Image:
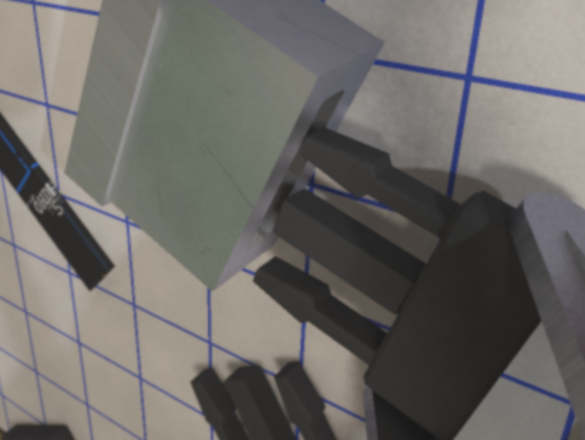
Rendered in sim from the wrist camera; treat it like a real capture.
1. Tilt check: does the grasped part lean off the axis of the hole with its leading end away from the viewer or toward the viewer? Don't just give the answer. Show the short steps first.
If it were straight, the grasped part would be seen about 77° from end-on
It's seen about 72° from end-on
Its tail end leans 77 - 72 = 5° toward the viewer, so its leading end points away from the viewer
=> away

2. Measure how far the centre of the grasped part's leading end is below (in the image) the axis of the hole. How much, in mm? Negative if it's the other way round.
5.1

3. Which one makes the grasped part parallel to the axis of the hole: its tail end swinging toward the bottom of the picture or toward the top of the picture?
down

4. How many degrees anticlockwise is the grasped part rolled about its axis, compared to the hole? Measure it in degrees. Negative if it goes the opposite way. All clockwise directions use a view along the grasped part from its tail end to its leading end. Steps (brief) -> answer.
Across its leading end, its midline runs from (261, 275) to (316, 131)
Matched to the hole, that would run from (263, 273) to (313, 133)
So it's rolled about 3° clockwise
=> -3

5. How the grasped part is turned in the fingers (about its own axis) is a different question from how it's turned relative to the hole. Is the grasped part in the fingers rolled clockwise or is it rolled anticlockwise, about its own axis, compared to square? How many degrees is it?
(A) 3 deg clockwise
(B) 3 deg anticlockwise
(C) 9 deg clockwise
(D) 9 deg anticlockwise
A
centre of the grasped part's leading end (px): (286, 209)
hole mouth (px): (291, 177)
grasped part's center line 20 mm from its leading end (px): (381, 270)
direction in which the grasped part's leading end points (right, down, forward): [-0.73, -0.52, 0.44]
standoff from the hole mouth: 3.1 mm
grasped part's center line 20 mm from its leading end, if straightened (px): (376, 279)
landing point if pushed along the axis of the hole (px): (274, 199)
